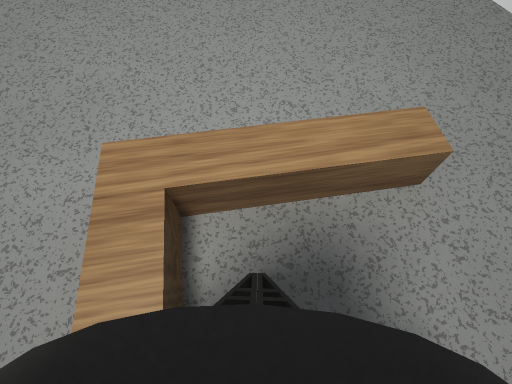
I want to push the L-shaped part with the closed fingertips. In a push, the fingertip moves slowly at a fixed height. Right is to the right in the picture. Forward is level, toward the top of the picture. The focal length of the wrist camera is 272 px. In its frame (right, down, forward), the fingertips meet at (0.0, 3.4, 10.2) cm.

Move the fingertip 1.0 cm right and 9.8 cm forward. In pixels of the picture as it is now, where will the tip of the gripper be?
(275, 98)

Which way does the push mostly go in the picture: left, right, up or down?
up

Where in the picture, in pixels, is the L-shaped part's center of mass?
(244, 188)

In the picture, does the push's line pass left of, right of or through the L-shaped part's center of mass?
Right of it

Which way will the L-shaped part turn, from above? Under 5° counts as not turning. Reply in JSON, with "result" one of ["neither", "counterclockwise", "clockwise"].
{"result": "counterclockwise"}

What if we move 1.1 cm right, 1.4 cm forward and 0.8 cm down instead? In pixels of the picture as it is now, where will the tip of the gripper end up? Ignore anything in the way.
(281, 250)

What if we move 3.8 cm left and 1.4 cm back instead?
(148, 323)

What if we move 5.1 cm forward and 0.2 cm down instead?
(256, 172)
